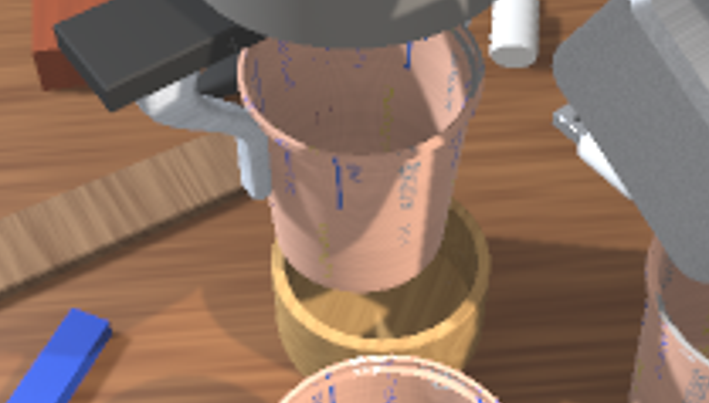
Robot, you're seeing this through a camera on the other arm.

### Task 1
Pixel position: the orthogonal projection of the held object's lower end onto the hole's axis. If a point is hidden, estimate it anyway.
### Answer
x=380, y=251
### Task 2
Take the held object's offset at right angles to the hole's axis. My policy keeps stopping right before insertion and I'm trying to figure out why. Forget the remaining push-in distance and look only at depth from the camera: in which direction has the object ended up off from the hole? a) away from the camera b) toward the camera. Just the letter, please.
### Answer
a
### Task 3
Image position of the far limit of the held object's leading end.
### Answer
x=360, y=158
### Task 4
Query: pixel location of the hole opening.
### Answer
x=380, y=256
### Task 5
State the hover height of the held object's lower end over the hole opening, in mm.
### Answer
1.7
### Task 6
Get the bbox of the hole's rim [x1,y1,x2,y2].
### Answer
[283, 182, 477, 339]
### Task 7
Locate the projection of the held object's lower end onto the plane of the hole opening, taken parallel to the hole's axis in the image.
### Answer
x=359, y=226
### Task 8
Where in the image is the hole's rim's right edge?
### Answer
x=477, y=257
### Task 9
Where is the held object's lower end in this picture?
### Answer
x=359, y=222
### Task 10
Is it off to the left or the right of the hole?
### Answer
left
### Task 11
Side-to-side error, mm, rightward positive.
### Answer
-4.7 mm
